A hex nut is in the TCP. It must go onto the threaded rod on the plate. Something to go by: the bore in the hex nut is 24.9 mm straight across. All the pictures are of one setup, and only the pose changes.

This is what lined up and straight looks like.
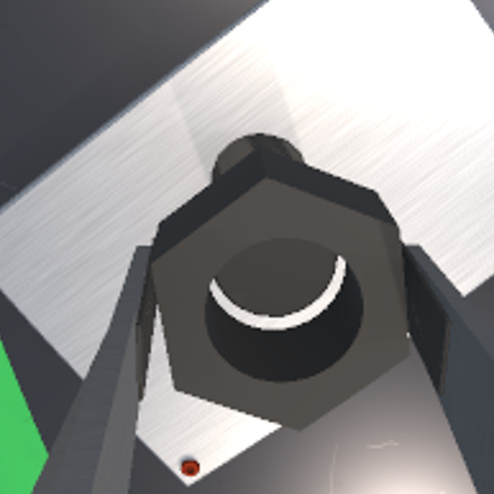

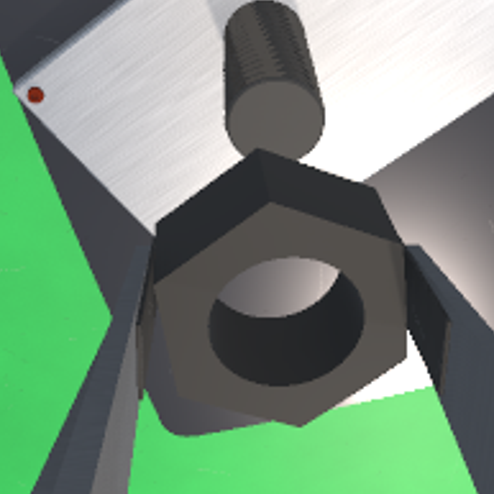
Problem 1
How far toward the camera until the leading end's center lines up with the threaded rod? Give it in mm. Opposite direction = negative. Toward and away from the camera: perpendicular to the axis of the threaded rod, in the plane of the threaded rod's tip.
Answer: -1.2

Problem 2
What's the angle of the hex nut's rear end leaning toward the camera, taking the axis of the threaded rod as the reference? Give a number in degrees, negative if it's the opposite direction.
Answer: 5.1

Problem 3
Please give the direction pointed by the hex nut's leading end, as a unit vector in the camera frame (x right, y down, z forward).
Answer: [-0.05, -0.35, 0.93]

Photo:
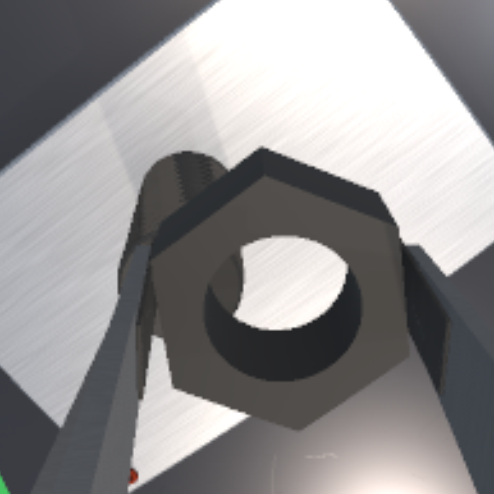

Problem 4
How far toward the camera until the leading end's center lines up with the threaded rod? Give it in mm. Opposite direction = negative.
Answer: -4.6

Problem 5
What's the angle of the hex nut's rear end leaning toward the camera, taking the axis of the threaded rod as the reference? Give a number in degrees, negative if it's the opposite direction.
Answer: 1.9

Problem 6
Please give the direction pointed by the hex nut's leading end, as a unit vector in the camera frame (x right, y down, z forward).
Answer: [0.02, -0.17, 0.98]

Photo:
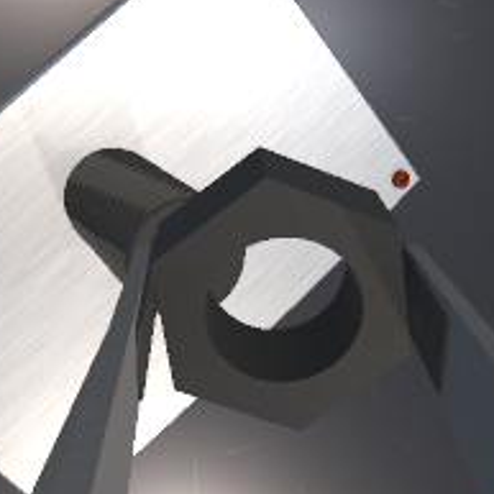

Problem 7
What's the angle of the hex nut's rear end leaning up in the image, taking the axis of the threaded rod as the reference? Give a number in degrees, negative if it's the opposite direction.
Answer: -3.3

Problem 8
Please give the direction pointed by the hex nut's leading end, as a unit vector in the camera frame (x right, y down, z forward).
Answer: [0.00, -0.19, 0.98]

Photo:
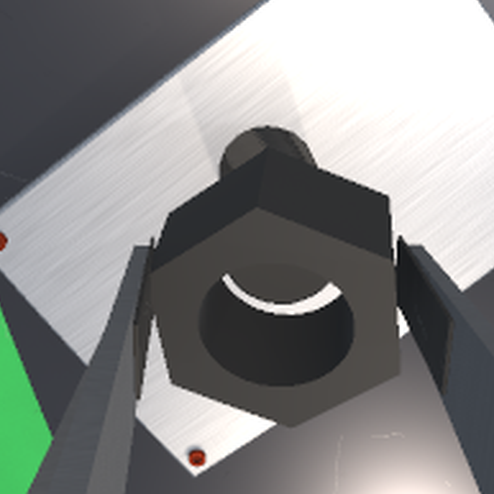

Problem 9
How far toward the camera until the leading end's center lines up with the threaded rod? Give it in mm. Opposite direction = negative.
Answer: -0.3

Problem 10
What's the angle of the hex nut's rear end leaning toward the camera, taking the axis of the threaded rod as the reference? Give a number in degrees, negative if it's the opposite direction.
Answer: -10.6

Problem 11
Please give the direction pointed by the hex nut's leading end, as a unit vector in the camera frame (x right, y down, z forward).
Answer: [0.14, -0.40, 0.91]

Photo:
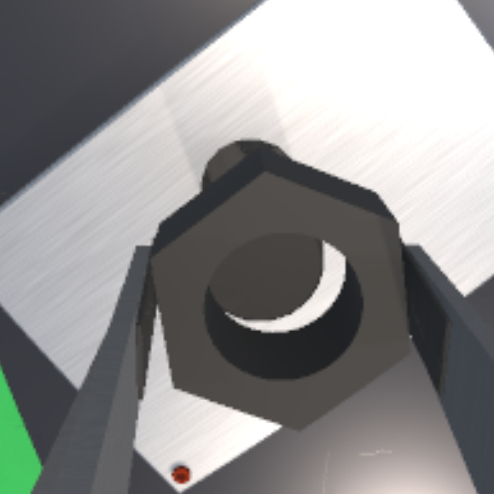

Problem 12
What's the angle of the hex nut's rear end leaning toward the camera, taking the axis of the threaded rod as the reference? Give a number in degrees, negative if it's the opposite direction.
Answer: 2.0

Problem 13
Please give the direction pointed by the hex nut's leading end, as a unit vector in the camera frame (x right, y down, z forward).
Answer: [0.01, -0.14, 0.99]

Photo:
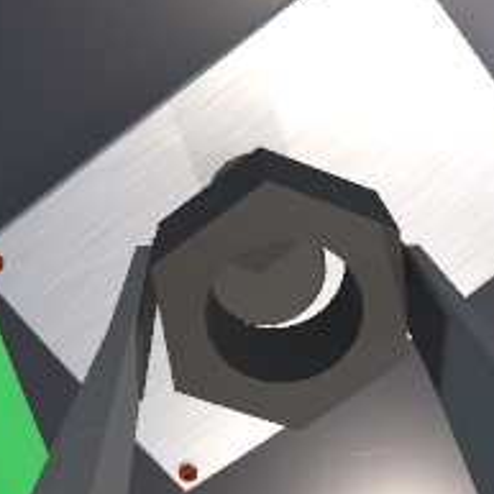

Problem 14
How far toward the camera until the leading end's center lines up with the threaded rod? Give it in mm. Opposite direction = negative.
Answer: -5.5

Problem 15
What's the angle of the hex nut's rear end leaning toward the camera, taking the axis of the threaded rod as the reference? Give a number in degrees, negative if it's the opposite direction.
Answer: -2.6

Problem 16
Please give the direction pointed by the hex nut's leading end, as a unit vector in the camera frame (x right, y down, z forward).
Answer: [-0.01, -0.21, 0.98]

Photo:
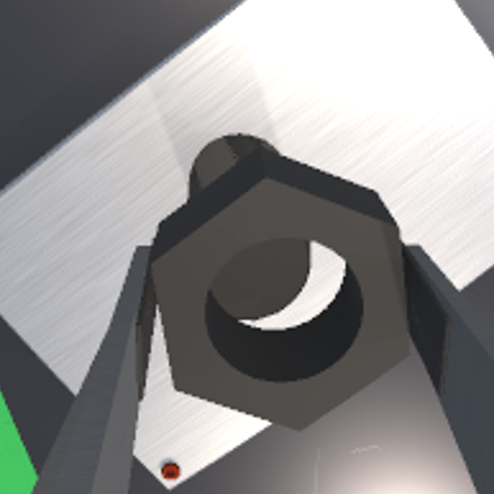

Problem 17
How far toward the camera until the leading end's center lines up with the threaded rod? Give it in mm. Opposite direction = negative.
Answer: 1.3

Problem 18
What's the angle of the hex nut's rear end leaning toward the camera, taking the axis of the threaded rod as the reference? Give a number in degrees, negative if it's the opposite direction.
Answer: 0.0

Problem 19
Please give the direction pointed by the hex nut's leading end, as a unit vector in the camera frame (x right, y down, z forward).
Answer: [0.00, -0.19, 0.98]
